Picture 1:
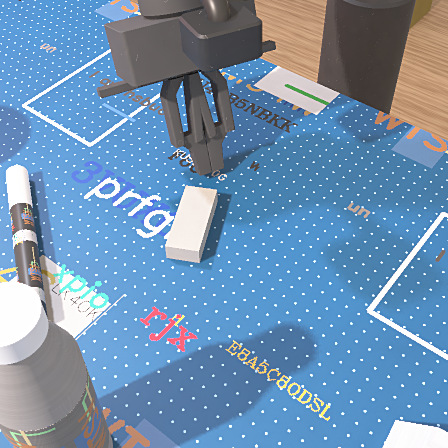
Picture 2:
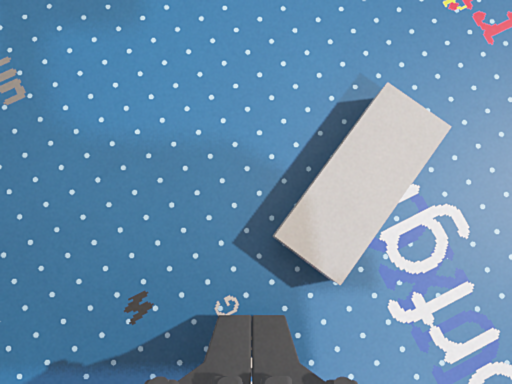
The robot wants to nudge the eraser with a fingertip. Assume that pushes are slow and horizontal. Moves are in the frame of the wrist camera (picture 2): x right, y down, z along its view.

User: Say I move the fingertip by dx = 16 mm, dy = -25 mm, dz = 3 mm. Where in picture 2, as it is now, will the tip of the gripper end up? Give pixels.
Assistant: [303, 246]

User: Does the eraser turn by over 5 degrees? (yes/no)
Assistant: no

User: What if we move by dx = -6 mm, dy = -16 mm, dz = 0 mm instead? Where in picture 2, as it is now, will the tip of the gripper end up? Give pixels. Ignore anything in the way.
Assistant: [232, 277]
